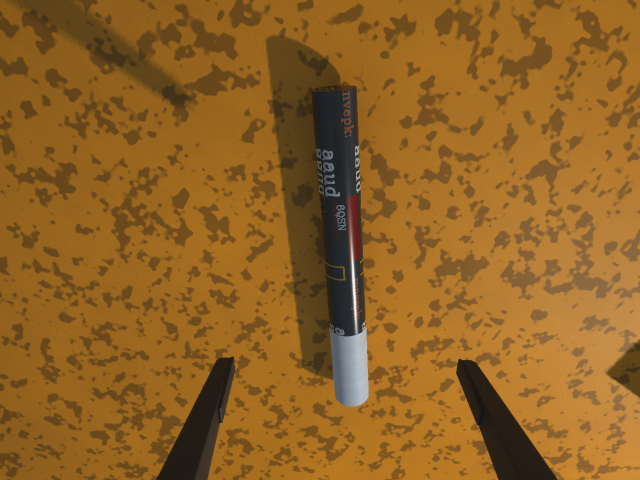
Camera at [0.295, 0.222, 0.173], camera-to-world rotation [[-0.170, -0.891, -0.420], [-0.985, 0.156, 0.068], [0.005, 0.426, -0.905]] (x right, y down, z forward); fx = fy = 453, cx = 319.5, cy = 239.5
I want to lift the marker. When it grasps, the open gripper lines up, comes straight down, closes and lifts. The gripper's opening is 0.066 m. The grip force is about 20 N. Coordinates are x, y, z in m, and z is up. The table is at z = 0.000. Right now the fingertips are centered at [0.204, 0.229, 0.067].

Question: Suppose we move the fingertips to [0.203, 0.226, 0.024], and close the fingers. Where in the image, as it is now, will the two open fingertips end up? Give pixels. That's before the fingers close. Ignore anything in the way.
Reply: [261, 290] and [433, 292]

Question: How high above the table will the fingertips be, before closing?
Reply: 0.024 m

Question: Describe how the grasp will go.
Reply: The fingers miss it, and close on air.
